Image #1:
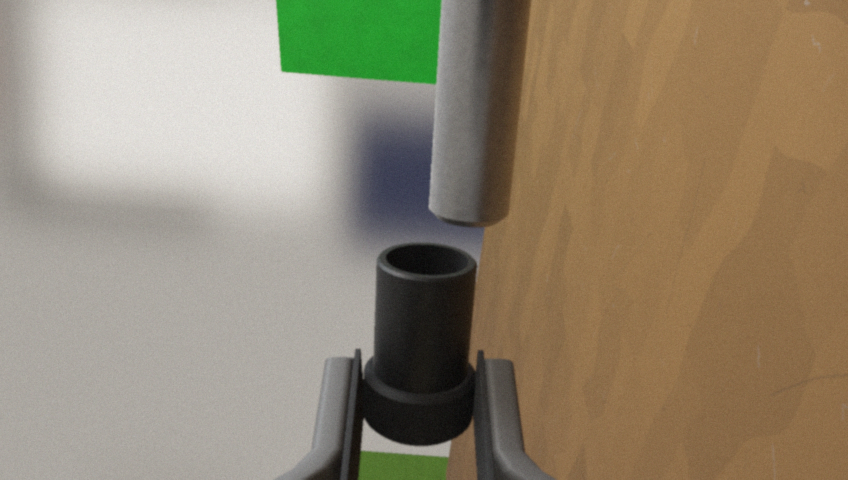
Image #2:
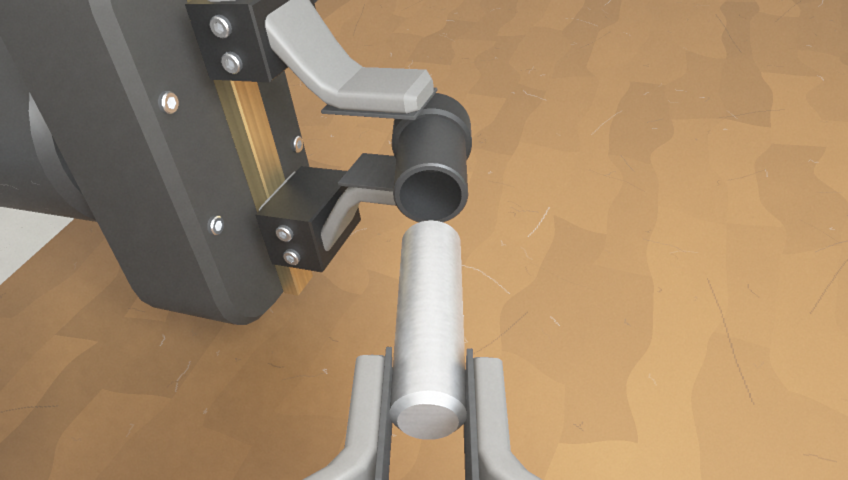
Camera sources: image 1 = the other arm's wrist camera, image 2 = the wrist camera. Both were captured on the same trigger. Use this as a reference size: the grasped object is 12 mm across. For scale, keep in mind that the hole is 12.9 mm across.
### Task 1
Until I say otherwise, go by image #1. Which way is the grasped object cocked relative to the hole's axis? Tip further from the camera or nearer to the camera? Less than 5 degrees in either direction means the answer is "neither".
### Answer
neither
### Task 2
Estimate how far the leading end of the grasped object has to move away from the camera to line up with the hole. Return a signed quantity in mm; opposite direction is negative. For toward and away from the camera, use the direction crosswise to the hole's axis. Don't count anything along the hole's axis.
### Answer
0.1
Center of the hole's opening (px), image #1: [427, 258]
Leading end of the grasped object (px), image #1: [468, 217]
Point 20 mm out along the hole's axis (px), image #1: [435, 130]
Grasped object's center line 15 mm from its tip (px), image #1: [476, 117]
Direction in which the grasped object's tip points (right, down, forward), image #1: [-0.05, 0.94, 0.34]
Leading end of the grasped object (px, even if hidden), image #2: [431, 239]
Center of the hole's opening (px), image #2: [430, 195]
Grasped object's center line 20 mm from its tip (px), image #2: [429, 310]
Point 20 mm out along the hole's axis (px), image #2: [429, 260]
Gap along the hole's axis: 7.3 mm
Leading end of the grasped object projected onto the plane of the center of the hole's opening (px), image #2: [431, 217]
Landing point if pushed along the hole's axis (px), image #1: [464, 261]
